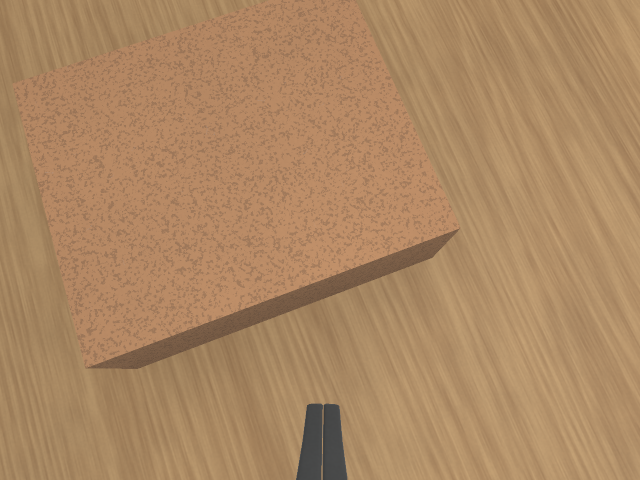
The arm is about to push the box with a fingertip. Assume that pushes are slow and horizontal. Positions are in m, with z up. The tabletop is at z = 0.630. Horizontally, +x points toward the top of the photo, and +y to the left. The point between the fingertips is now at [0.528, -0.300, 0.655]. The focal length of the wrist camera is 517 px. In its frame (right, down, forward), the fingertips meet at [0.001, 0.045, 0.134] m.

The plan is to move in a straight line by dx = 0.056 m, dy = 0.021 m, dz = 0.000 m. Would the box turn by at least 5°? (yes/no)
no
